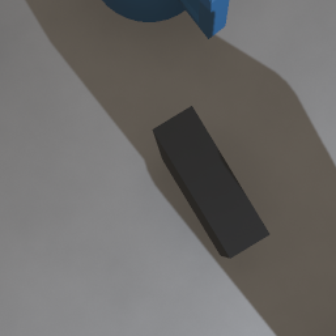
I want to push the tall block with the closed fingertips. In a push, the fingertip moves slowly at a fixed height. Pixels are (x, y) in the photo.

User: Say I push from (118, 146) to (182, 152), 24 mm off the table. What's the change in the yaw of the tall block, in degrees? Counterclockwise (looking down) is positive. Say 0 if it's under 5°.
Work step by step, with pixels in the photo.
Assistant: In the photo, it goes mostly right.
The center of mass is at (208, 191). Projected to the push's height, it's at (207, 195).
The push's line passes above the center of mass.
Pushing right, above the center of mass, turns it clockwise.
Answer: -19
